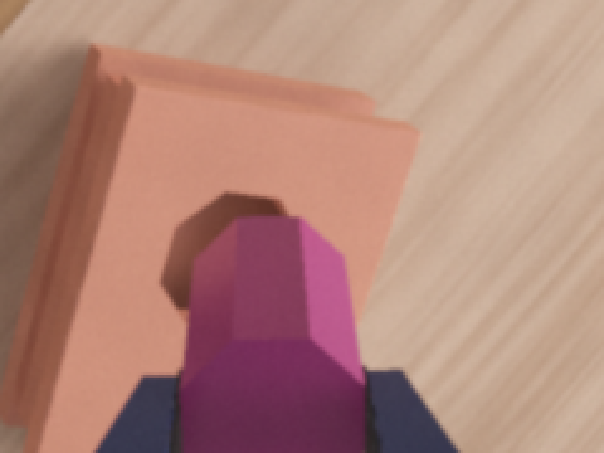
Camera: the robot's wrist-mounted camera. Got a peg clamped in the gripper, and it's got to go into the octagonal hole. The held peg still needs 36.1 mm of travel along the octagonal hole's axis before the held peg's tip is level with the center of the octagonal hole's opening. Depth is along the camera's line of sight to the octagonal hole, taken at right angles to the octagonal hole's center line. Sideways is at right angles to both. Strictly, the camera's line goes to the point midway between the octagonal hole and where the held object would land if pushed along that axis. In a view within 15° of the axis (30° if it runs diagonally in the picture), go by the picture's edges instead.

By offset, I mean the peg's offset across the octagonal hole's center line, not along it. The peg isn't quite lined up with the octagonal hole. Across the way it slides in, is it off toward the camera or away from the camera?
toward

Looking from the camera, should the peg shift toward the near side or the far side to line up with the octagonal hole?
Far side

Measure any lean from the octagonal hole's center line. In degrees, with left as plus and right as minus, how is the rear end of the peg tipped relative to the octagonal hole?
+15°

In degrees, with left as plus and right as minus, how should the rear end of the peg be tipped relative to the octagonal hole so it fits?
-15°

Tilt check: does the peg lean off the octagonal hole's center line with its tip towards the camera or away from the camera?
away
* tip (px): (270, 286)
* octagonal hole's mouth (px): (232, 262)
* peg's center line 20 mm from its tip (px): (271, 339)
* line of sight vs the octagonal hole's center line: 35°
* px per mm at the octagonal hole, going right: 5.5
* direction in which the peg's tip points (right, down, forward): [0.01, -0.25, 0.97]
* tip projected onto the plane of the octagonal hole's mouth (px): (185, 198)
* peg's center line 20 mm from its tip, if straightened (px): (327, 346)
